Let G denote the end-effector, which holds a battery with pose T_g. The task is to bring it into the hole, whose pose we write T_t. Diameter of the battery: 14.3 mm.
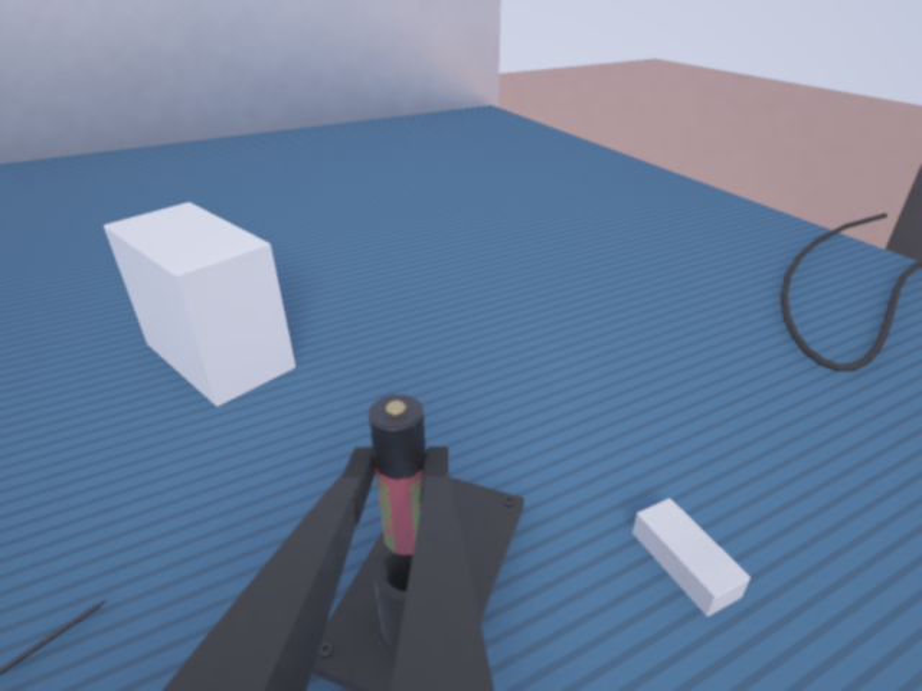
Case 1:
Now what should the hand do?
It's lined up and straight, so slide it straight in.
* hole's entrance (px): [409, 567]
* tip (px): [407, 535]
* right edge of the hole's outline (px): [434, 563]
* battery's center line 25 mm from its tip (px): [402, 478]
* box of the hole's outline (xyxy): [384, 545, 434, 590]
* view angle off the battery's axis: 38°
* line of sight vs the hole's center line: 36°
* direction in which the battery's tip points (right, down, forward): [0.00, 0.83, 0.55]
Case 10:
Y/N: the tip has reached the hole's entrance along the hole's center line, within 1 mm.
no
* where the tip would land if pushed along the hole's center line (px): [410, 566]
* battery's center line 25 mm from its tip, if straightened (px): [402, 478]
